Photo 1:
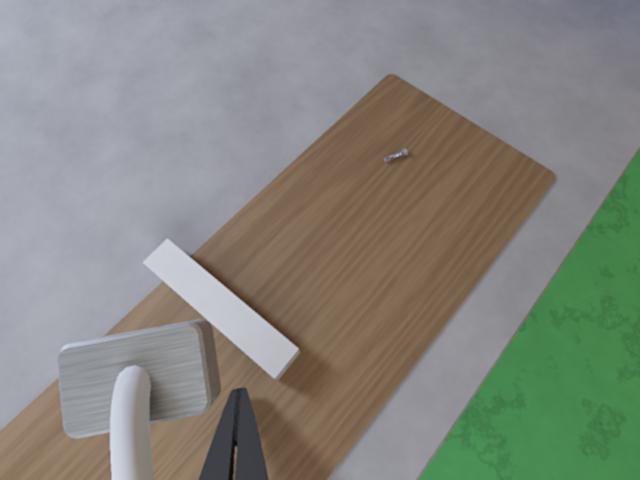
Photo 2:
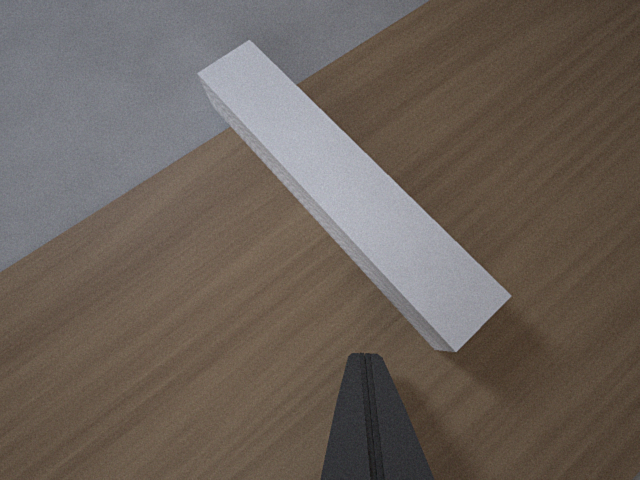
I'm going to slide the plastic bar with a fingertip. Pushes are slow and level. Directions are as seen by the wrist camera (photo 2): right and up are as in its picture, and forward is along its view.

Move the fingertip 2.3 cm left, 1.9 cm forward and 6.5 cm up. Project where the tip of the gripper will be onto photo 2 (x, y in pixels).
(304, 186)

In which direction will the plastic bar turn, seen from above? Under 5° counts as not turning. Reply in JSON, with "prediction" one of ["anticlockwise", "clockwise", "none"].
{"prediction": "none"}

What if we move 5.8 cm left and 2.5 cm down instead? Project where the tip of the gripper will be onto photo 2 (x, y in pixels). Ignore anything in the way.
(203, 427)

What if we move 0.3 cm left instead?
(354, 357)

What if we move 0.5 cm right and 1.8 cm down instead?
(378, 407)

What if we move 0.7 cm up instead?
(363, 337)
